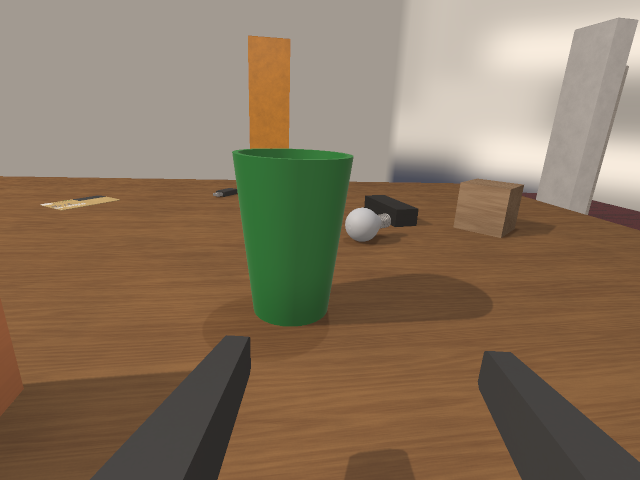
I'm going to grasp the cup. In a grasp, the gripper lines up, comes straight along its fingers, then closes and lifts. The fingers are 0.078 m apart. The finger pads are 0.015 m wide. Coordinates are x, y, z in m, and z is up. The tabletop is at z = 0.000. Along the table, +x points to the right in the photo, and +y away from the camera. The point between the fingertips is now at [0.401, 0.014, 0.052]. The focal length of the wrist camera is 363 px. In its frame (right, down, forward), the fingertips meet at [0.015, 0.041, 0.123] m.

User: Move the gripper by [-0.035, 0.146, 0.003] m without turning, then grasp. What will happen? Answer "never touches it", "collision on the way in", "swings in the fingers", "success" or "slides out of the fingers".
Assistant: success

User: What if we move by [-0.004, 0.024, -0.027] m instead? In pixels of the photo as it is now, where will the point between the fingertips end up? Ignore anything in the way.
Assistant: [344, 378]

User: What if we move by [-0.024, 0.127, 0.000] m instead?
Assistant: [307, 240]
